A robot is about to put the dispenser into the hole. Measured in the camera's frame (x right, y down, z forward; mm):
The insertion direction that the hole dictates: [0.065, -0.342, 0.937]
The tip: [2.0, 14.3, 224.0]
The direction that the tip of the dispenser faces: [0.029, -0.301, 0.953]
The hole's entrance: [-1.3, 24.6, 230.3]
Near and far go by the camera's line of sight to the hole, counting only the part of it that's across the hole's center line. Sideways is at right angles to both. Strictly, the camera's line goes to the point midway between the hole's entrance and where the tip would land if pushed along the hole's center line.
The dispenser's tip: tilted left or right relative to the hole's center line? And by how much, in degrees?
left, 2 degrees

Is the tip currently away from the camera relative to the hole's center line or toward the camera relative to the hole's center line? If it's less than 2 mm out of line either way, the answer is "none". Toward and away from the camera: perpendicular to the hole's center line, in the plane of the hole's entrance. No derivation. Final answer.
toward

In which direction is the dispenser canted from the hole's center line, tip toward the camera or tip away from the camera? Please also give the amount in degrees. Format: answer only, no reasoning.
away, 3 degrees

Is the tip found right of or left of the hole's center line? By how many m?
right, 0.0018 m
